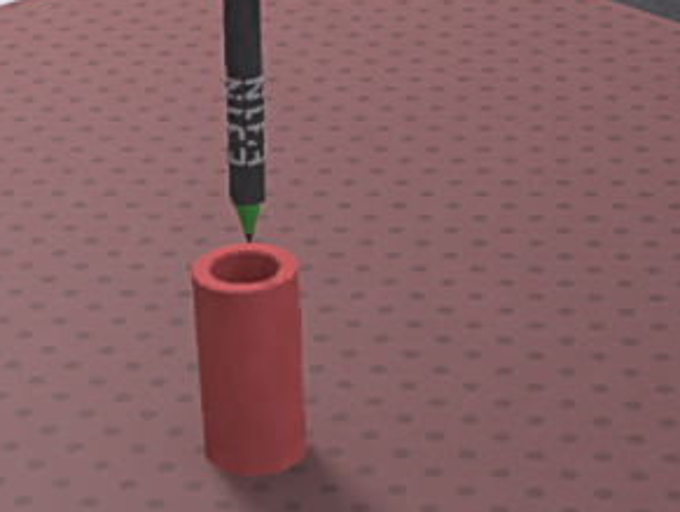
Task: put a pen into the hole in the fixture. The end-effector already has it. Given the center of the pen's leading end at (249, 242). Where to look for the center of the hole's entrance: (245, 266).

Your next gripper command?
Tilt the pen's tail end 2° to the near side, pivoting on its lower end. Then guide it straight in.
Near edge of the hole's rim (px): (245, 282)
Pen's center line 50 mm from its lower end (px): (242, 18)
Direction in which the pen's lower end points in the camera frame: [0.03, 0.89, 0.46]
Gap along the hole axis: 5.9 mm
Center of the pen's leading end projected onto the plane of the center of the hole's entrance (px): (250, 266)
